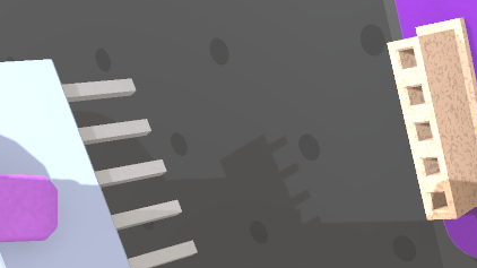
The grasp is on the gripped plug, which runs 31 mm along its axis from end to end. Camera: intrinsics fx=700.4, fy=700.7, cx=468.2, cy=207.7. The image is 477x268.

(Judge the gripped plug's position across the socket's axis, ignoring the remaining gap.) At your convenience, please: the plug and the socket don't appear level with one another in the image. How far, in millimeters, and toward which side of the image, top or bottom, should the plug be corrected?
Toward the bottom, 11.5 mm
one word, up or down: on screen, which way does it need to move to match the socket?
down
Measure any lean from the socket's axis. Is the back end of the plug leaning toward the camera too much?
No
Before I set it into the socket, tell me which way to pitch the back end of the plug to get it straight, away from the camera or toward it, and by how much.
Toward the camera by 6°
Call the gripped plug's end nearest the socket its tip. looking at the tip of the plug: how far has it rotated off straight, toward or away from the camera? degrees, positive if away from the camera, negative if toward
-6°
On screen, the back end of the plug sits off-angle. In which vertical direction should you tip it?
Down
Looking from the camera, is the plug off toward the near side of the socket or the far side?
Far side
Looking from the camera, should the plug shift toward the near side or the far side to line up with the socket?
Near side
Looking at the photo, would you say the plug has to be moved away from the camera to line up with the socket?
No
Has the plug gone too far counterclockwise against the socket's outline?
Yes
